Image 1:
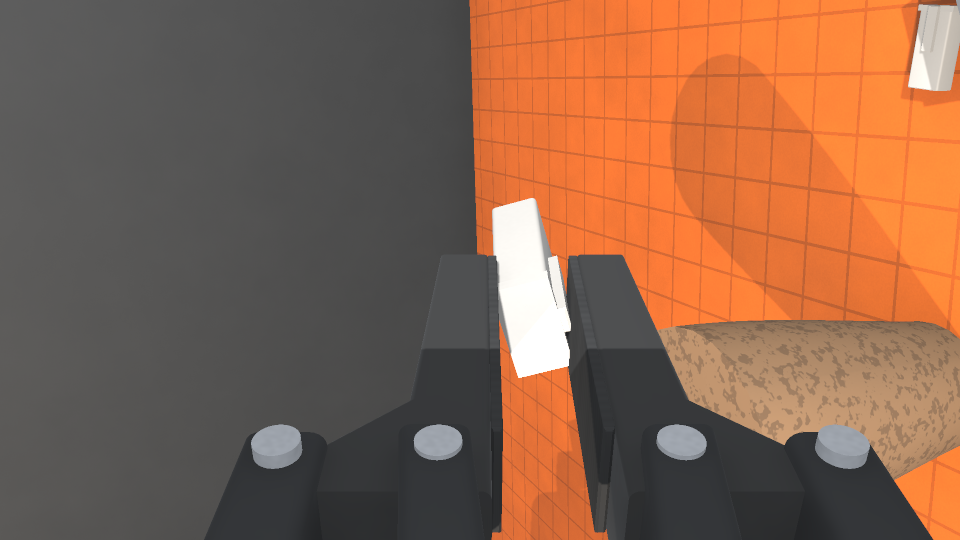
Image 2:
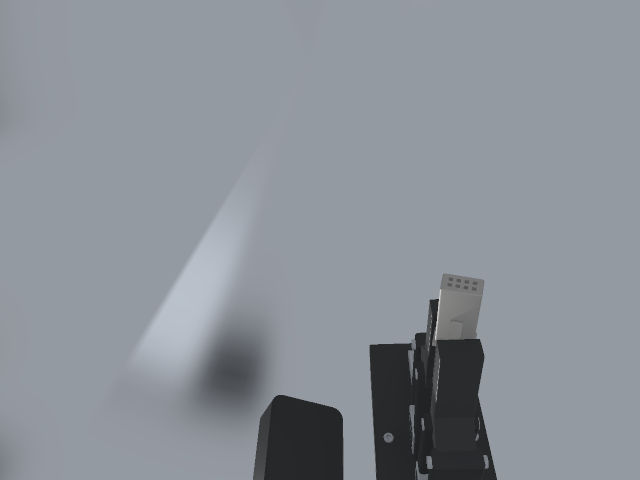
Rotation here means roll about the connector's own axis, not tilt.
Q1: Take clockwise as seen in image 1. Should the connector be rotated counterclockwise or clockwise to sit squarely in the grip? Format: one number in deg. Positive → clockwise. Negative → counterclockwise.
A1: 16
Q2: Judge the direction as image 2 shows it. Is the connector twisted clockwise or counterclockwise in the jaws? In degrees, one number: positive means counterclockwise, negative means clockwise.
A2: -16
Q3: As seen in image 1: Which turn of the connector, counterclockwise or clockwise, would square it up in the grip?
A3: clockwise
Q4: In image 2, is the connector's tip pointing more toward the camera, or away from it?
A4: toward
